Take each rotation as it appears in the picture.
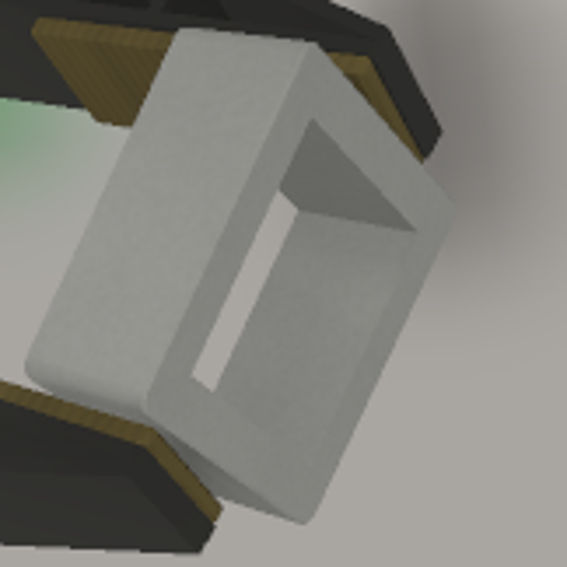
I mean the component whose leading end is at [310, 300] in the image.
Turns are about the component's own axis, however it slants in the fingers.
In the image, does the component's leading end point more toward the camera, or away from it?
toward

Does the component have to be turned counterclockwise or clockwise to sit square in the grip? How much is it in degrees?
clockwise, 9°

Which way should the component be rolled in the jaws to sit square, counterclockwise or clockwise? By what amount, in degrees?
clockwise, 9°
